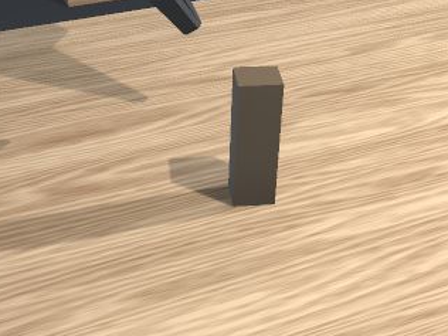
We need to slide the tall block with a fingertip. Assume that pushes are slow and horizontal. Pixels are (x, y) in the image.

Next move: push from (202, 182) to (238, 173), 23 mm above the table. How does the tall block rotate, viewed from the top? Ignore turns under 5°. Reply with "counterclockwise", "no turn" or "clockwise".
no turn
